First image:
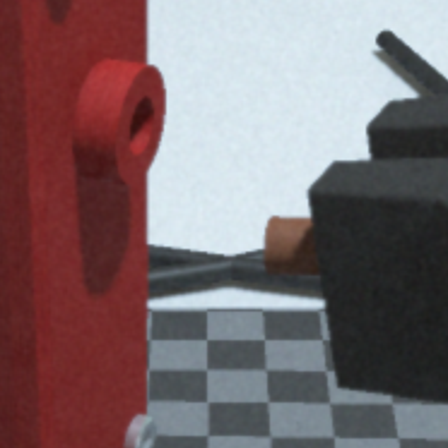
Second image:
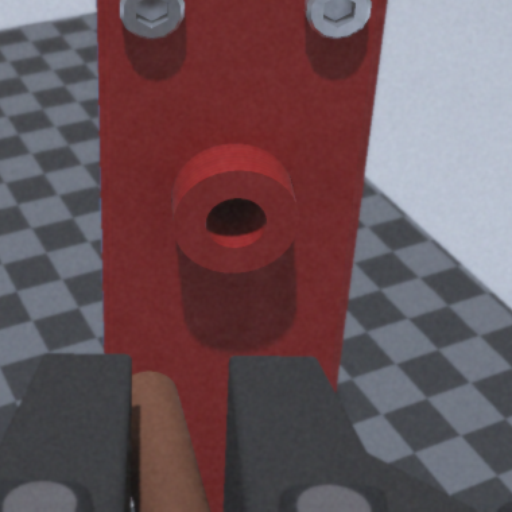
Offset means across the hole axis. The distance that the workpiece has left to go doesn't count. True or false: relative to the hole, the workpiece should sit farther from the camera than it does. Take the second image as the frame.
False
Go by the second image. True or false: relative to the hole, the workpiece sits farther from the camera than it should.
True
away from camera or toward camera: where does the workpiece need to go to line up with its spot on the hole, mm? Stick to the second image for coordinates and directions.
toward camera, 5.4 mm
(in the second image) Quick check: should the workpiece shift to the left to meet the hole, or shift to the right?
It should shift to the right.
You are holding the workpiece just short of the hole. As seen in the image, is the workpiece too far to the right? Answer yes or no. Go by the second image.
No
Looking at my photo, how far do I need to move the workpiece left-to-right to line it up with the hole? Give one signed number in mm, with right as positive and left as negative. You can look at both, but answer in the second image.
+10.4 mm
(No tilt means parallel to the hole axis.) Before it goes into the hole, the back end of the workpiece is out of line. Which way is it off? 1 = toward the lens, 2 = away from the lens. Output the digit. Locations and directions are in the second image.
1
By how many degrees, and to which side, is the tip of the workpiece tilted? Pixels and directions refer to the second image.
8.0° to the left
